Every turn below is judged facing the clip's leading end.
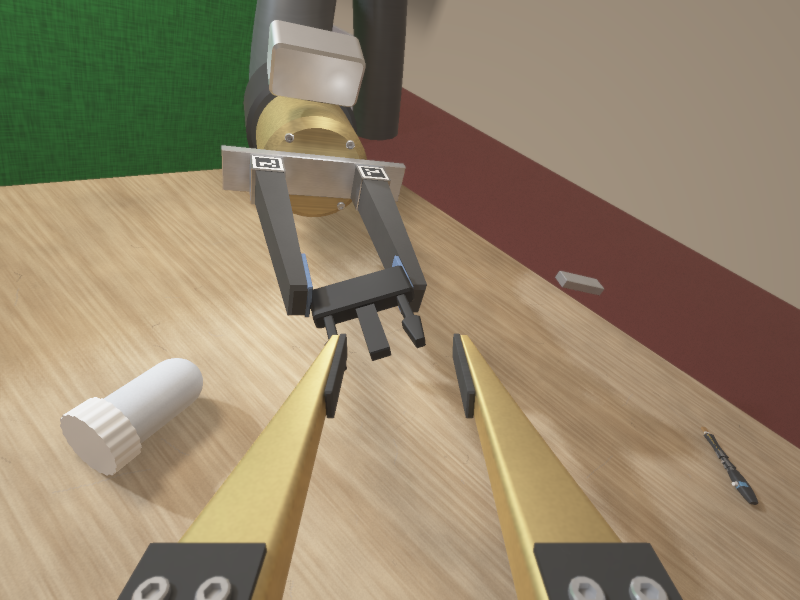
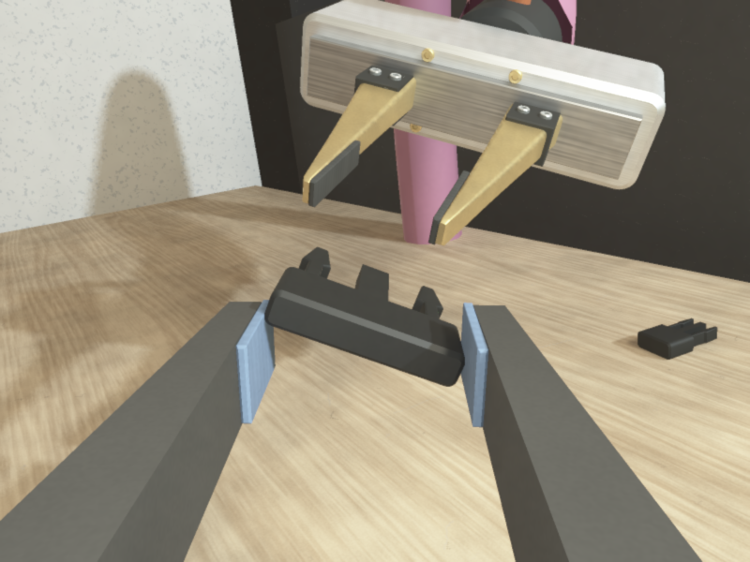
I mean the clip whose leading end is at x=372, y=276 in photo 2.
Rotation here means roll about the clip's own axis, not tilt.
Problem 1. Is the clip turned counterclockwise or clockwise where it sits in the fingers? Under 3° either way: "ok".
counterclockwise
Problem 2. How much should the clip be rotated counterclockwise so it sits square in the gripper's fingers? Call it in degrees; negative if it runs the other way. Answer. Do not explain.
-20
